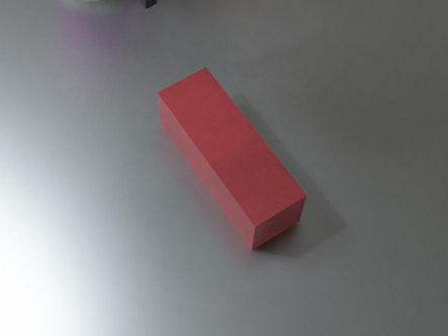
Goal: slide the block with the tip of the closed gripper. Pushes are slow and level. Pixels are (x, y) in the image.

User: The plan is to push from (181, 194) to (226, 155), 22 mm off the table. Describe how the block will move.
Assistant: It slides along with almost no turn.
